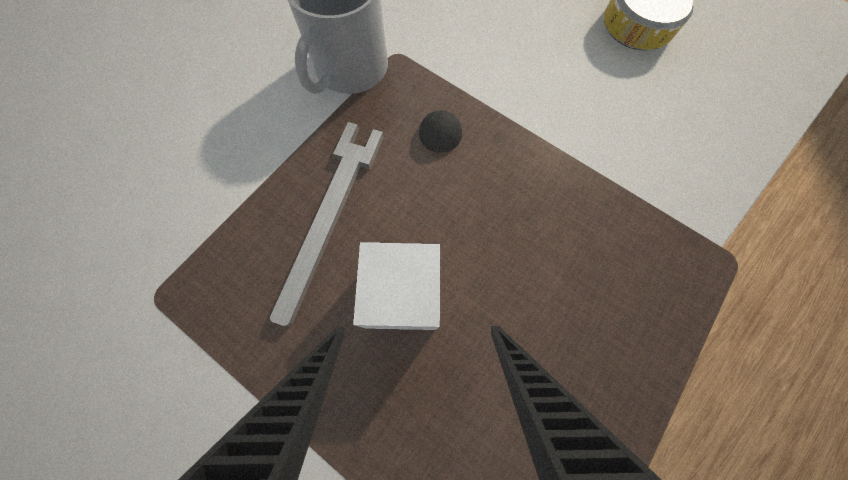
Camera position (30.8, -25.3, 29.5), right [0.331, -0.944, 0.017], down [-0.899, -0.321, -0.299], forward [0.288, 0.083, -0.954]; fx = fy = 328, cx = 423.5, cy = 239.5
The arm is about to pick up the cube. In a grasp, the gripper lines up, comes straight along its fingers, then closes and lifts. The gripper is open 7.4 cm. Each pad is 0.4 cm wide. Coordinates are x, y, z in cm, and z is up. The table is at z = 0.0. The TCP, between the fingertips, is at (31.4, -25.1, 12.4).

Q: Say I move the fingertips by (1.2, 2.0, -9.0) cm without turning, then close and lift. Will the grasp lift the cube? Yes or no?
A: Yes

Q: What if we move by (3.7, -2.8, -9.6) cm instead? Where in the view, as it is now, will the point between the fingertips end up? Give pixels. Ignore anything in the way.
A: (465, 302)

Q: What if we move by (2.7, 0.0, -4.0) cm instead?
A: (431, 291)

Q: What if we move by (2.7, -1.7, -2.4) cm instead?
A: (459, 296)
